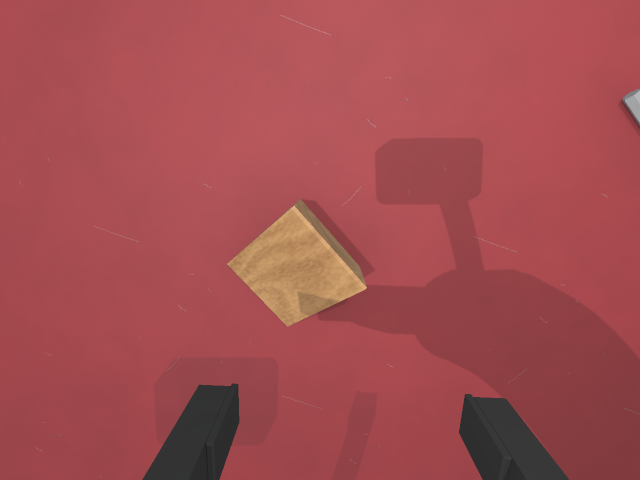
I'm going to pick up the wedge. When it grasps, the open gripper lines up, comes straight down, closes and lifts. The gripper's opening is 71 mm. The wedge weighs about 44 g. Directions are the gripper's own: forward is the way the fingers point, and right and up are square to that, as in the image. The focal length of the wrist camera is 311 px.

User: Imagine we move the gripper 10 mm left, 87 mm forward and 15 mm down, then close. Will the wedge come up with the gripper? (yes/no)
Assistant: no

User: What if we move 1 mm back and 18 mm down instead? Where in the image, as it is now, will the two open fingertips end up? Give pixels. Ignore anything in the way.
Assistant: (240, 450) and (454, 461)

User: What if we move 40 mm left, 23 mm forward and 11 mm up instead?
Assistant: (151, 331) and (334, 338)
